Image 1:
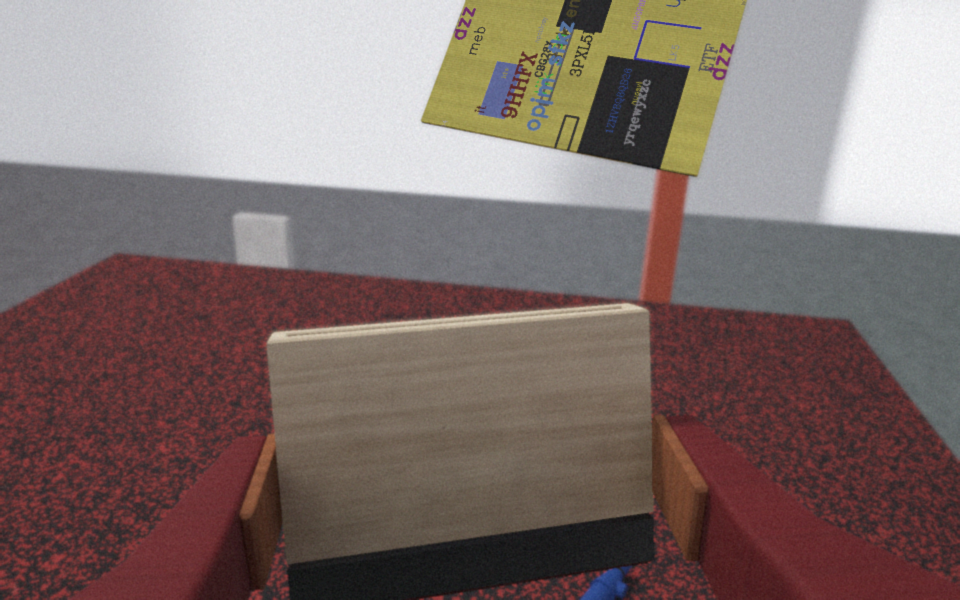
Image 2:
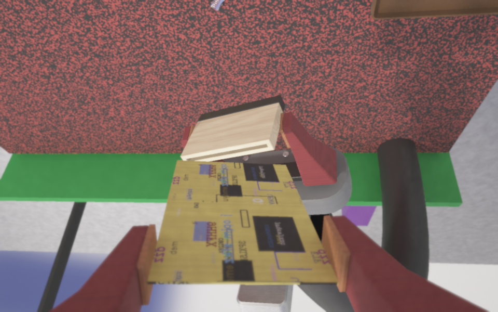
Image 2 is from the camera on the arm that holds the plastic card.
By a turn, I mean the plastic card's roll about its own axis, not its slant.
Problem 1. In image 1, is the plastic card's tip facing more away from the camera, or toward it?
toward
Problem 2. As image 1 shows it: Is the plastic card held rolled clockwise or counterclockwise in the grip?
counterclockwise
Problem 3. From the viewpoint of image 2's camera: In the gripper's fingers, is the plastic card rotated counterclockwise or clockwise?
clockwise
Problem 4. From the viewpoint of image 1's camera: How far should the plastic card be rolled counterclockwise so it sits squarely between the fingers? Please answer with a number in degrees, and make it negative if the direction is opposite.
-4.9
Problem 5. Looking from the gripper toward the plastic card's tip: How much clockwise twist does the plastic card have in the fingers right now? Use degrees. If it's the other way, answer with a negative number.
4.9
